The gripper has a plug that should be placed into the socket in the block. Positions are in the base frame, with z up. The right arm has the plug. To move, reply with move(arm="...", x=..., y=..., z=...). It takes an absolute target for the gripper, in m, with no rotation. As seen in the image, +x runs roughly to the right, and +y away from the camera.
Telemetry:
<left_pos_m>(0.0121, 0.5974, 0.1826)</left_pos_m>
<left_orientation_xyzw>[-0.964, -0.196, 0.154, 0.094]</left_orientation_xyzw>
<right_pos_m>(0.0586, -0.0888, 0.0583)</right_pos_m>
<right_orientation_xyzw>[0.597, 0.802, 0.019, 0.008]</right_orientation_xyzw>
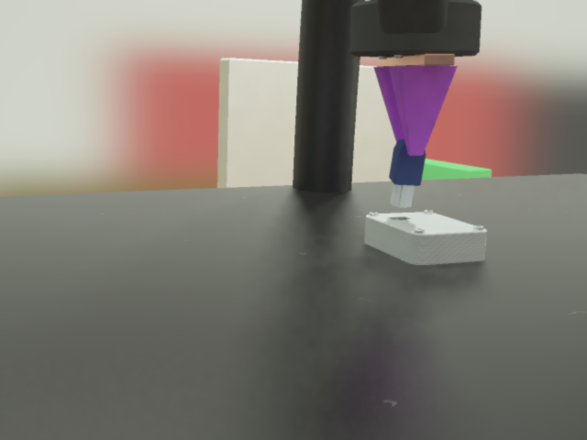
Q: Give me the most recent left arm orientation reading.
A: [-0.964, -0.196, 0.154, 0.094]
